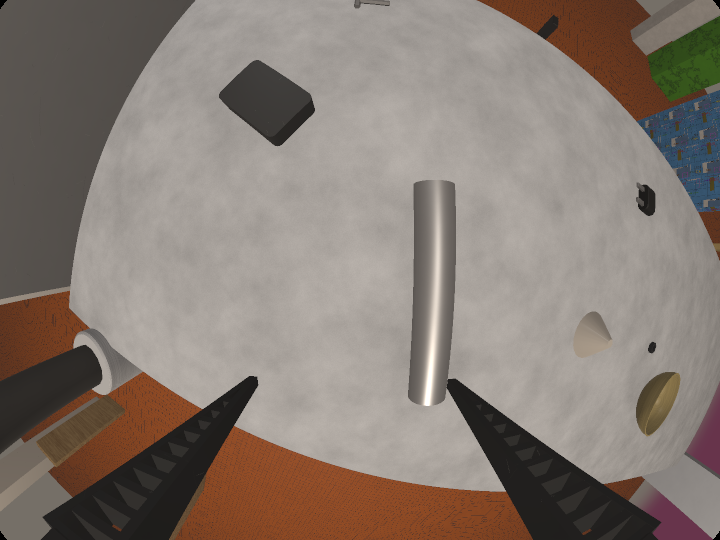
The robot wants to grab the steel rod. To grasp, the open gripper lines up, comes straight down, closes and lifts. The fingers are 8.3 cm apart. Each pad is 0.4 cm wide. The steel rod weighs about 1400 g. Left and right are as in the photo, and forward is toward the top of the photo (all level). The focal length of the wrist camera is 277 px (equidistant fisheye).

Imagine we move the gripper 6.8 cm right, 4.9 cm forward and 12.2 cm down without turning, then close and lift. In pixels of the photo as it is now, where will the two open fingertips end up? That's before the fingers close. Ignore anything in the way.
(385, 256) and (477, 259)

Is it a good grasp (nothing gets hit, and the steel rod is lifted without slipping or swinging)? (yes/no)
no

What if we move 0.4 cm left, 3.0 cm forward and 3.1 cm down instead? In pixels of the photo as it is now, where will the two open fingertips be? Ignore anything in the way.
(264, 301) and (425, 304)

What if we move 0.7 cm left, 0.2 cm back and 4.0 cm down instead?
(268, 352) and (413, 355)

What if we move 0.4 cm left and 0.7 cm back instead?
(252, 394) and (437, 398)

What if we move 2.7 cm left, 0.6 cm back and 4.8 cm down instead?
(242, 350) and (376, 356)
